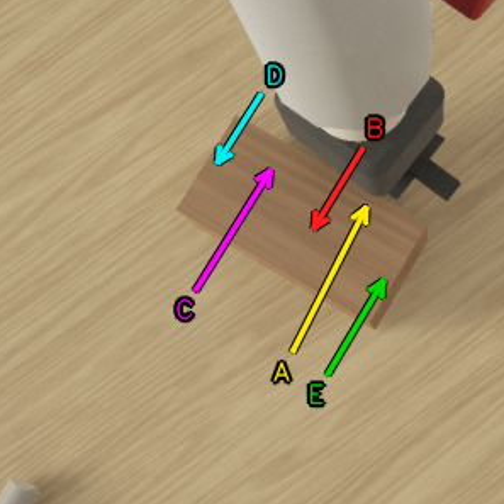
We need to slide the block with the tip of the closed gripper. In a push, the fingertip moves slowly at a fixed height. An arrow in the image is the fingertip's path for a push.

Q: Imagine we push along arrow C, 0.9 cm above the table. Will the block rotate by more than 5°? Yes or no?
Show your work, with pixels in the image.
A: The push goes from [196, 289] to [270, 171].
In the image, it goes mostly up.
The center of mass is at [307, 226]. Projected to the push's height, it's at [311, 231].
The push's line passes left of the center of mass.
Pushing up, left of the center of mass, turns it clockwise.
Answer: Yes
